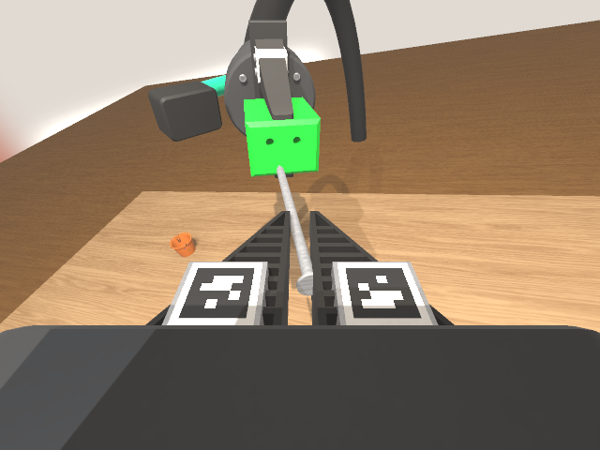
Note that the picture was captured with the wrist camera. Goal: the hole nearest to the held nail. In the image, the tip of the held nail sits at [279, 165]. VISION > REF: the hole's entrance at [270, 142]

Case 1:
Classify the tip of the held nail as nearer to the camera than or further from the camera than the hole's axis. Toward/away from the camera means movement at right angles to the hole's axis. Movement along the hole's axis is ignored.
further
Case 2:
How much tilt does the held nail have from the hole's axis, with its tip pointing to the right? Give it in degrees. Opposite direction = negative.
0
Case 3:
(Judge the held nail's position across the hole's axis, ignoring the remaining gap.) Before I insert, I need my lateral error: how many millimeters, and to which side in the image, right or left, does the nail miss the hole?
1.4 mm, right
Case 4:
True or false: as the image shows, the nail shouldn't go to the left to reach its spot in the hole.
False
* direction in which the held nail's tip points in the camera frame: [-0.17, -0.58, 0.80]
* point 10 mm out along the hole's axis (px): [271, 149]
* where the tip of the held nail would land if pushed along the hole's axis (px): [274, 149]
